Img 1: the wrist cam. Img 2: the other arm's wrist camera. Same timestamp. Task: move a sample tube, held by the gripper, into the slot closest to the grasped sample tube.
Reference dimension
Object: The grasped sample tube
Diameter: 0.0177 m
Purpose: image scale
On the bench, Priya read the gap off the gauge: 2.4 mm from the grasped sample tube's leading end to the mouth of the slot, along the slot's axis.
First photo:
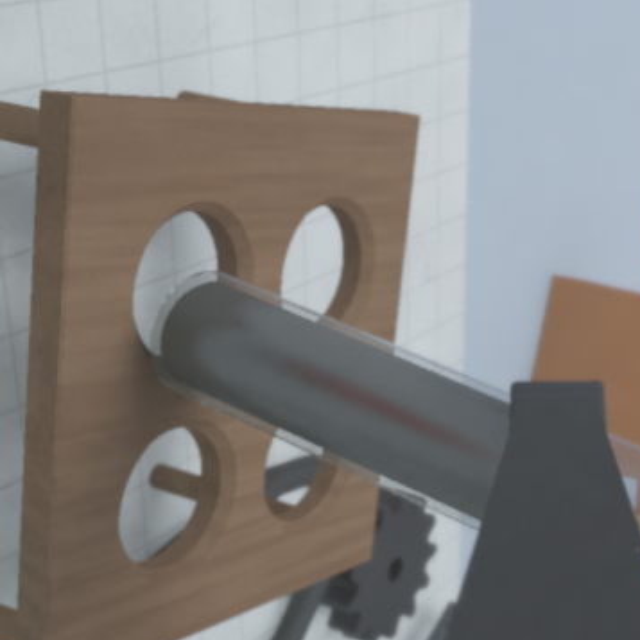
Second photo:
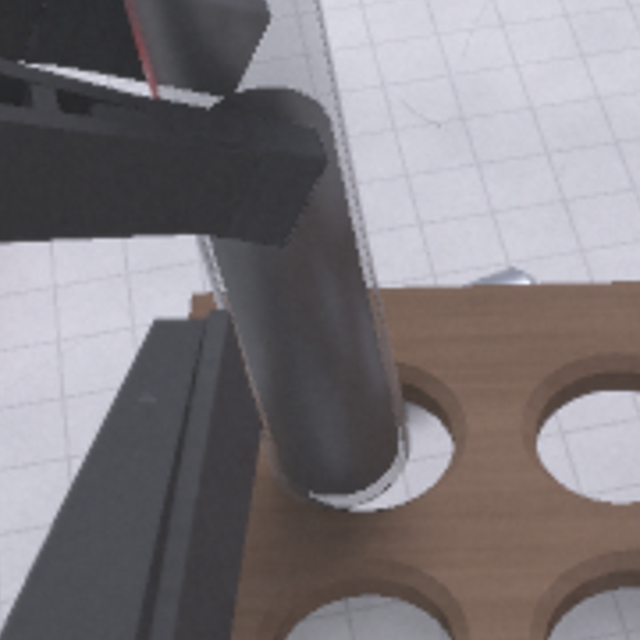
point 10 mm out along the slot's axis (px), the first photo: [254, 304]

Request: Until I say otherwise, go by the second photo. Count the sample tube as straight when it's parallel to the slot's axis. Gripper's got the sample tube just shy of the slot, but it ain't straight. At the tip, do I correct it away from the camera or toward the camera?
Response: Toward

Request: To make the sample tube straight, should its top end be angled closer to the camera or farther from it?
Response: It should be angled farther from the camera.

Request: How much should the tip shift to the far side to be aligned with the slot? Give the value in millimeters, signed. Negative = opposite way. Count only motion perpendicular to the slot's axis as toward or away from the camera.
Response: 4.5

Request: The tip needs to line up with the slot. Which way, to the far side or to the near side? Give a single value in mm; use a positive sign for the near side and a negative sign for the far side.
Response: -4.5
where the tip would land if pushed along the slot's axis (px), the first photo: [179, 325]
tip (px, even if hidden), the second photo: [340, 452]
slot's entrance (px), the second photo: [367, 433]
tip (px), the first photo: [193, 329]
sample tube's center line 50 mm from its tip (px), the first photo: [483, 457]

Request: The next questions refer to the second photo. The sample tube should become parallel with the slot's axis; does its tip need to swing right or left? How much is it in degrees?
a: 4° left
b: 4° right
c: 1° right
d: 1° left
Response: a

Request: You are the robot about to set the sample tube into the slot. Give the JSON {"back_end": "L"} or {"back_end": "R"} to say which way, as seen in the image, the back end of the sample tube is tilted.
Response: {"back_end": "L"}
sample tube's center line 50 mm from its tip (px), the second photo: [269, 185]
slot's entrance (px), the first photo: [196, 289]
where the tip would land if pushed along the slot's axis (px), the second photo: [342, 464]
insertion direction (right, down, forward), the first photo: [-0.90, -0.24, 0.36]

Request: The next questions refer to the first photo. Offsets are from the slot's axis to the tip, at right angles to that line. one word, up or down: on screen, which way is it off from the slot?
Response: down
